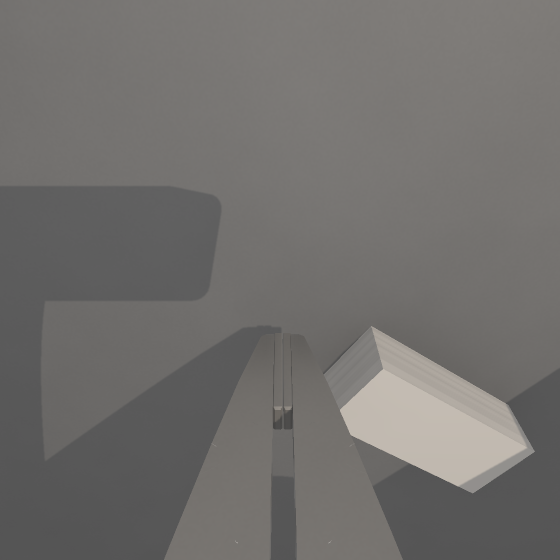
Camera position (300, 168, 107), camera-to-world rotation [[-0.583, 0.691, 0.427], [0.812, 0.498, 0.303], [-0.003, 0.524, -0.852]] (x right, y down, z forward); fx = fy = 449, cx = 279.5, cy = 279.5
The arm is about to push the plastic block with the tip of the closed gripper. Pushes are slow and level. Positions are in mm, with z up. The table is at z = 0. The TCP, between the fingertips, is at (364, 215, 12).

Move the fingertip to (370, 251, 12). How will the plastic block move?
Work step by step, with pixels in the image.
The push goes from (282, 342) to (368, 408).
In the image, it goes mostly right.
The center of mass is at (424, 413). Projected to the push's height, it's at (426, 419).
The push's line passes below the center of mass.
Pushing right, below the center of mass, turns it counterclockwise.
Answer: It slides, and turns counterclockwise by about 10° (seen from above).
